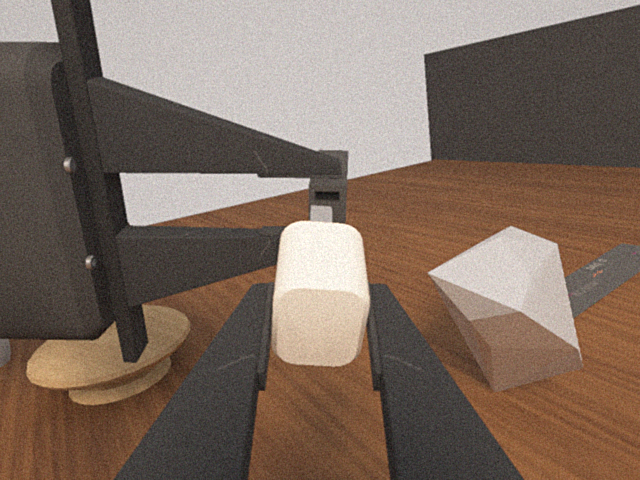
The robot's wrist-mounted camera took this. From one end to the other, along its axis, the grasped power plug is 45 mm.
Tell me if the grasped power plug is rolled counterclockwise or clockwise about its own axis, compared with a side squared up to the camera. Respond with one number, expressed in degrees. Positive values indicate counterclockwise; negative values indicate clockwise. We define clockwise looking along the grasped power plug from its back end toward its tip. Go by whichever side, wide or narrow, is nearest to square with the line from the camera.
-5
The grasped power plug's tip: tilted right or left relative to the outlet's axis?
left
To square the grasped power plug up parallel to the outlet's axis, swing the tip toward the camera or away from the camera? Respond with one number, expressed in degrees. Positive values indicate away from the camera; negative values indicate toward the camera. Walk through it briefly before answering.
If it were straight, the grasped power plug would be seen about 23° from end-on
It's seen about 33° from end-on
Its back end leans 33 - 23 = 10° away from the camera, so its tip points toward the camera
Answer: 10
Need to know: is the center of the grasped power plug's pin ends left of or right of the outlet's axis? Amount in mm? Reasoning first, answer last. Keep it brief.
Tip at [319, 224], outlet at [326, 214]
Gap along the axis ≈ 10.9 mm
Pushed straight in, it lands at [321, 212]
Its miss has a component of 5.6 px left
Scale that way ≈ 3.01 px/mm
Offset = 5.6 / 3.01 = 1.9 mm
Answer: 1.9 mm left
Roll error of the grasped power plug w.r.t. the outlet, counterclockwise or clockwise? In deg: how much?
5° clockwise
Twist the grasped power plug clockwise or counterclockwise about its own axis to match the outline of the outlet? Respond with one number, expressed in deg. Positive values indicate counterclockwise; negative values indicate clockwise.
5
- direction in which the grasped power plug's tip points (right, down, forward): [0.00, -0.57, 0.82]
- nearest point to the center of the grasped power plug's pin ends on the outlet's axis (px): [325, 227]
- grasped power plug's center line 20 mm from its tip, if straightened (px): [314, 253]
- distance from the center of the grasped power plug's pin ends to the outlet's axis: 1.9 mm
